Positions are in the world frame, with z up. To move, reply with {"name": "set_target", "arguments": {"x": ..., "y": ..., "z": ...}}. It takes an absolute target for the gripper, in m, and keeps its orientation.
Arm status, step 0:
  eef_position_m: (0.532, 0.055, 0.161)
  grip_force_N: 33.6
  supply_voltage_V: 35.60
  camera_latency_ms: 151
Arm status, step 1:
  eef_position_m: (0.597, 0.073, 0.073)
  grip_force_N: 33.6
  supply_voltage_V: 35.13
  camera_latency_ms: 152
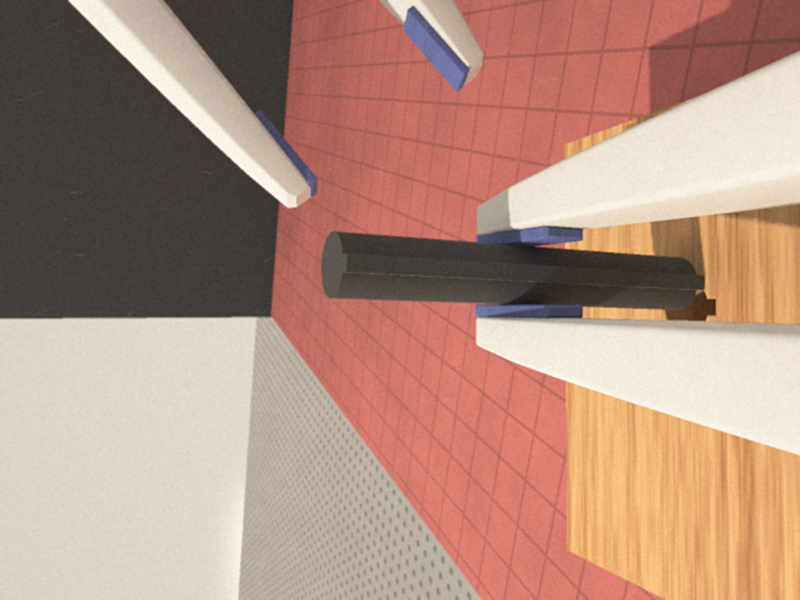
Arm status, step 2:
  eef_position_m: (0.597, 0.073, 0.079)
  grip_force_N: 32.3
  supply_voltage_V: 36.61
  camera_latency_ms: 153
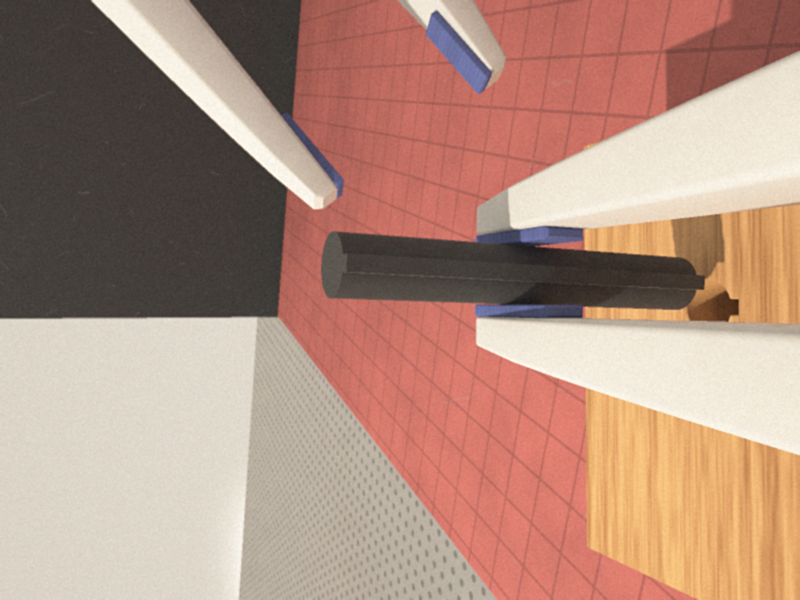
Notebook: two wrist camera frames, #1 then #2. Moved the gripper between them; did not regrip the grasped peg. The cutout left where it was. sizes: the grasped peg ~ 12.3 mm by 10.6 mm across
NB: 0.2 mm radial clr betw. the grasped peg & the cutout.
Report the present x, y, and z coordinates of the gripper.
(0.597, 0.073, 0.079)

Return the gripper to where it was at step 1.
{"name": "set_target", "arguments": {"x": 0.597, "y": 0.073, "z": 0.073}}

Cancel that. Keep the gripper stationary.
{"name": "set_target", "arguments": {"x": 0.597, "y": 0.073, "z": 0.079}}

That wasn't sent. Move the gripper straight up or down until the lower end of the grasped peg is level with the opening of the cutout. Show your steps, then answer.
Now at (0.597, 0.073, 0.079)
Move by (0.000, 0.000, -0.006)
x: 0.597 + 0.000 = 0.597
y: 0.073 + 0.000 = 0.073
z: 0.079 - 0.006 = 0.073
So: {"name": "set_target", "arguments": {"x": 0.597, "y": 0.073, "z": 0.073}}
